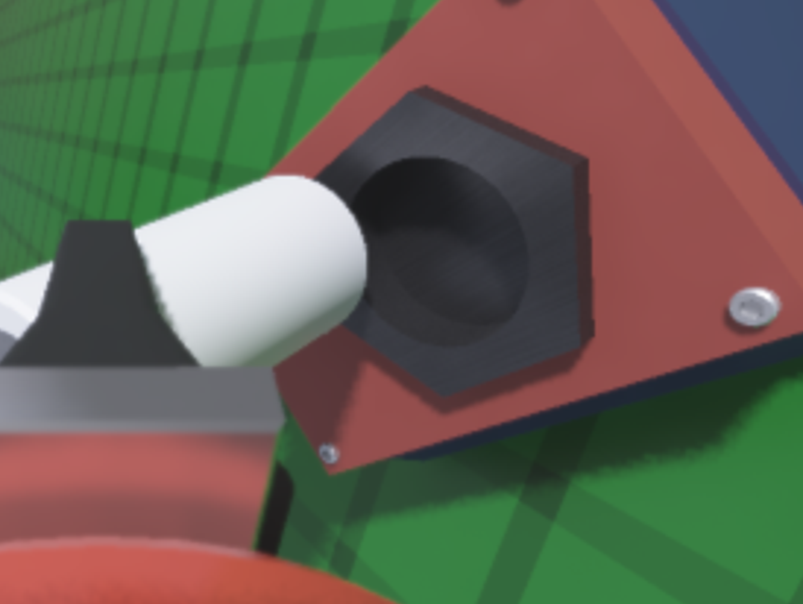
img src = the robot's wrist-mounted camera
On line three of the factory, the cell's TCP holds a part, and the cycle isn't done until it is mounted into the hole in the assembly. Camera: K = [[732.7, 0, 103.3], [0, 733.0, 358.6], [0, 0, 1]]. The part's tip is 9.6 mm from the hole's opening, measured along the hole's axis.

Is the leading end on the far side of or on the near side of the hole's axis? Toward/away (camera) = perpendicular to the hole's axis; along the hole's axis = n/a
Far side
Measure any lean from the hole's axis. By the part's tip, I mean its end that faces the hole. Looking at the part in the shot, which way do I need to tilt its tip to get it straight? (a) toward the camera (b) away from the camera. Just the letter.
a
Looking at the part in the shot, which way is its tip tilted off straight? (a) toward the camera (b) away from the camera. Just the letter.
b
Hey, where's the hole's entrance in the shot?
(427, 255)
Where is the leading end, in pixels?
(291, 256)
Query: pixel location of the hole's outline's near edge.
(515, 215)
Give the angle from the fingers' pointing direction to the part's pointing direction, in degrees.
47
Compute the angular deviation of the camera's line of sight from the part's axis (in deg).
38
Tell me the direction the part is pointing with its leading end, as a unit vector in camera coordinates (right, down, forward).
[0.72, -0.37, 0.59]
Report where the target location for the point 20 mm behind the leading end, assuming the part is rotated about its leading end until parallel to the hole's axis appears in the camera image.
(221, 290)
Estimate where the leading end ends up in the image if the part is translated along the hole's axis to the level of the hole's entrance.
(321, 242)
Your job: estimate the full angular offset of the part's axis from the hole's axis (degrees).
9
